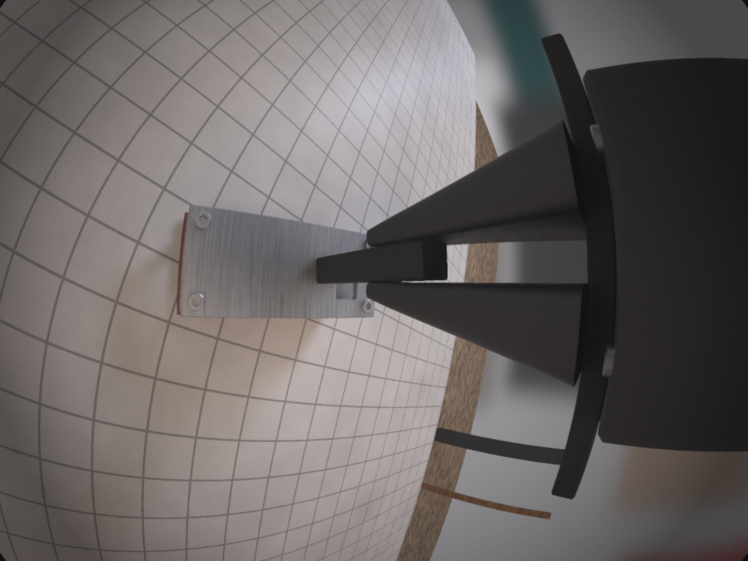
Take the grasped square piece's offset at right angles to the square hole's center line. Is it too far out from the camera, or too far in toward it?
Too far in toward the camera, 10 mm.
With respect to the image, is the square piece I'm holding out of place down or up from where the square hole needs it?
up
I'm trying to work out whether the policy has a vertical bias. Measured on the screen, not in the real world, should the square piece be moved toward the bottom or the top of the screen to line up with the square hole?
Bottom
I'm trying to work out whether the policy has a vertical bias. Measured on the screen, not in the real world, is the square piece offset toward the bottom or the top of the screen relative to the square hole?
Top
